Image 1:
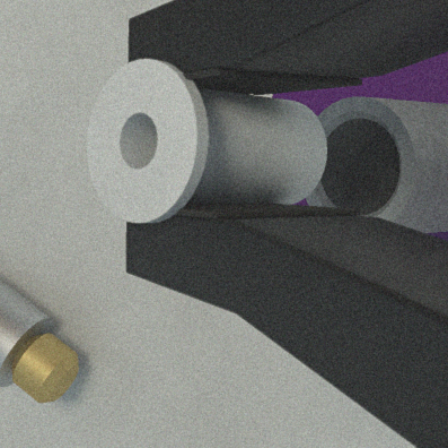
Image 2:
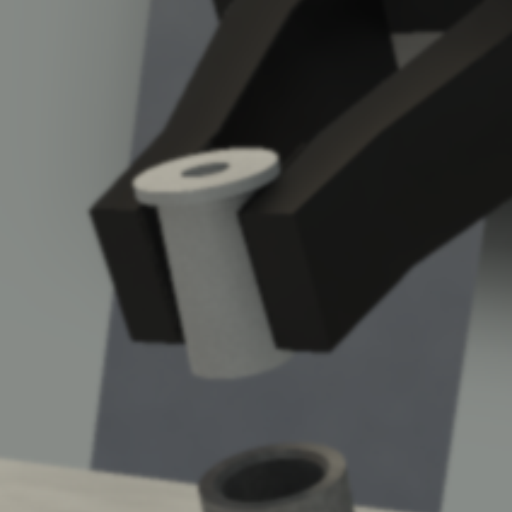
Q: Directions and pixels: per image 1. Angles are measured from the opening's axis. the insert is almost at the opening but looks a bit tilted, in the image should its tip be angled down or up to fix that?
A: its tip should be angled up.

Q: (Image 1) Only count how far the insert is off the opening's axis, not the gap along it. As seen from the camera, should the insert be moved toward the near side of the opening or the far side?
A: far

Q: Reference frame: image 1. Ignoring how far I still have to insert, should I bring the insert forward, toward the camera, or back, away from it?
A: I should bring it back.

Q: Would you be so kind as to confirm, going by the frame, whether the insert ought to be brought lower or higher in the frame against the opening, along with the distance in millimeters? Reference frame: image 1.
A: Lower, 2 mm

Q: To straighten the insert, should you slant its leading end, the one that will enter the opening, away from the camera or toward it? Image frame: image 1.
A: toward

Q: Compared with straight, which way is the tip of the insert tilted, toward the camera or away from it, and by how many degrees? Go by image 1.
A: Away from the camera, 2°
